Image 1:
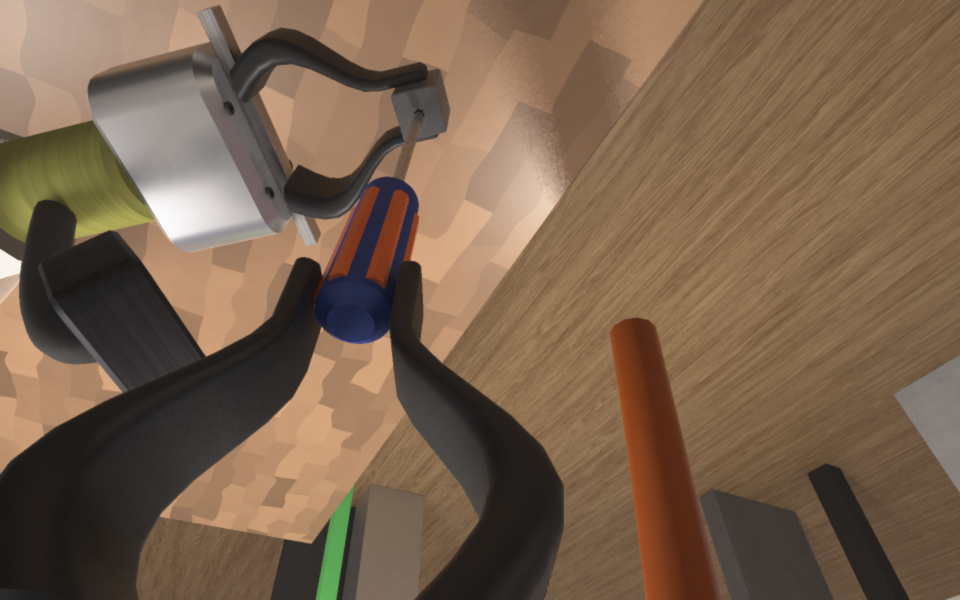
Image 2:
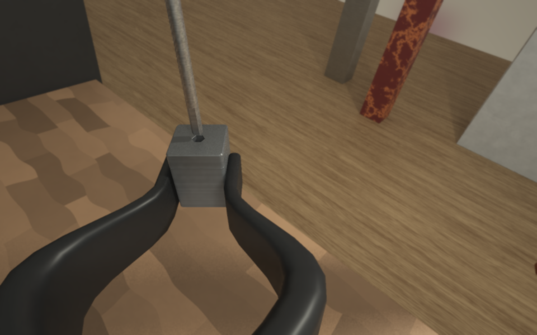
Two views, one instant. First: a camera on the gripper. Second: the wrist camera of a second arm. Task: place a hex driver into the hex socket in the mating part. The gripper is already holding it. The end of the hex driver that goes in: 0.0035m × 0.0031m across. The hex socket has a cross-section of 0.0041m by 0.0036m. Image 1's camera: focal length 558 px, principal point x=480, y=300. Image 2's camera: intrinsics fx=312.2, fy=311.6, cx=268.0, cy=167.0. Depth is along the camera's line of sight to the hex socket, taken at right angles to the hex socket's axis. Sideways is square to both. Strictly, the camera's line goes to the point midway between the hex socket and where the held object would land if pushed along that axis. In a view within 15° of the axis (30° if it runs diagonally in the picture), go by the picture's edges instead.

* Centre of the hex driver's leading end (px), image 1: x=418, y=116
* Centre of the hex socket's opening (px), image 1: x=419, y=114
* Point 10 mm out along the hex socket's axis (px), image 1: x=416, y=123
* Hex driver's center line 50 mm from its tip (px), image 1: x=400, y=171
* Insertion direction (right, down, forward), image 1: [0.01, -0.58, 0.81]
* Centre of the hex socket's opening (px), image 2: x=198, y=138
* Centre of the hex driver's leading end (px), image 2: x=197, y=132
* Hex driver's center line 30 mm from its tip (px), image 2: x=179, y=36
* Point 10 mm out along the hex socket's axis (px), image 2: x=193, y=111
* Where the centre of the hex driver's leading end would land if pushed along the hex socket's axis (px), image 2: x=198, y=138
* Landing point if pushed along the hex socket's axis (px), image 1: x=419, y=114
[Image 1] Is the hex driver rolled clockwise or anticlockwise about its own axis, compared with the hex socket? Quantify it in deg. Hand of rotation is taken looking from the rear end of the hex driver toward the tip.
Anticlockwise, 2 degrees
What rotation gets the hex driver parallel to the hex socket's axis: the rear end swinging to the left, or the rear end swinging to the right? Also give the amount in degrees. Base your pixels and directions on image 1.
0 degrees
